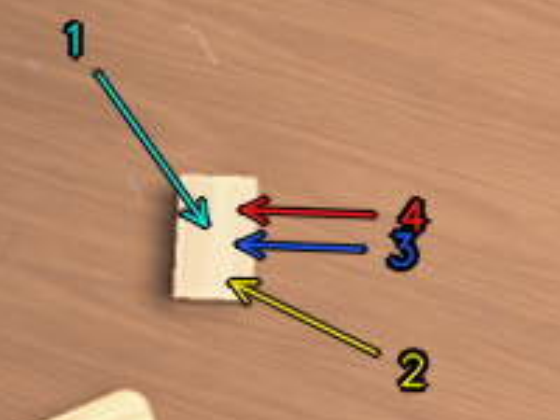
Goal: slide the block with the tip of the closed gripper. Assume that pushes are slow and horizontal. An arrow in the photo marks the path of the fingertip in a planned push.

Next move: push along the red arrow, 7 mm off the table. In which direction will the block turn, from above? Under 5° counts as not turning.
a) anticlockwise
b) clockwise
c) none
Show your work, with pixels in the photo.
The push goes from (373, 214) to (243, 209).
In the photo, it goes mostly left.
The center of mass is at (217, 241).
The push's line passes above the center of mass.
Pushing left, above the center of mass, turns it counterclockwise.
Answer: a
